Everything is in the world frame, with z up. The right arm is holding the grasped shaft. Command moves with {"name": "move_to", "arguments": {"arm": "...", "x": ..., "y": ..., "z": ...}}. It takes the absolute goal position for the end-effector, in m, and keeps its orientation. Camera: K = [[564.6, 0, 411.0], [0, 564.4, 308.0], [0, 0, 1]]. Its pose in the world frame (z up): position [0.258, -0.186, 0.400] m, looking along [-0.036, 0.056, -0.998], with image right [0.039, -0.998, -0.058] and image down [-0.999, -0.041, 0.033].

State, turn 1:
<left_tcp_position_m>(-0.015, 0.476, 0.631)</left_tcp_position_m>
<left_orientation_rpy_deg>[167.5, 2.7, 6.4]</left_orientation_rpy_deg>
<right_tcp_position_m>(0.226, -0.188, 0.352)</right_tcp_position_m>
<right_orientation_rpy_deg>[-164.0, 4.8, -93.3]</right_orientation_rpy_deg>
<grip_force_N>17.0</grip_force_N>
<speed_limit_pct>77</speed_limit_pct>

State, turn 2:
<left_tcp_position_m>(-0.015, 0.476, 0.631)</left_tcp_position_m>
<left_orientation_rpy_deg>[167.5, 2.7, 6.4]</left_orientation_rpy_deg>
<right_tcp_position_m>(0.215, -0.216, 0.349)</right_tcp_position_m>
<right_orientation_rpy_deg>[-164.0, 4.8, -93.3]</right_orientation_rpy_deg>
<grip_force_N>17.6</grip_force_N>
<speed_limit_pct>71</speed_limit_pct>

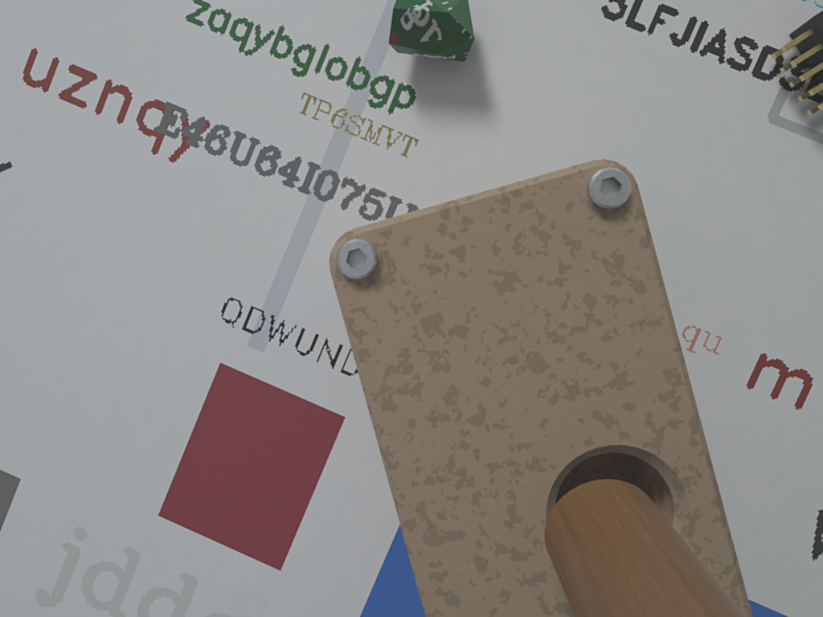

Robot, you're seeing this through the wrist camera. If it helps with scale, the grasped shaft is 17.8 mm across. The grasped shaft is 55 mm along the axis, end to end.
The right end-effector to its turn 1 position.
{"name": "move_to", "arguments": {"arm": "right", "x": 0.226, "y": -0.188, "z": 0.352}}
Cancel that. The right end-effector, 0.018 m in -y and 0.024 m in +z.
{"name": "move_to", "arguments": {"arm": "right", "x": 0.215, "y": -0.234, "z": 0.373}}
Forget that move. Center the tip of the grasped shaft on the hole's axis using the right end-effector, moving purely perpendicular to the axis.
{"name": "move_to", "arguments": {"arm": "right", "x": 0.214, "y": -0.221, "z": 0.349}}
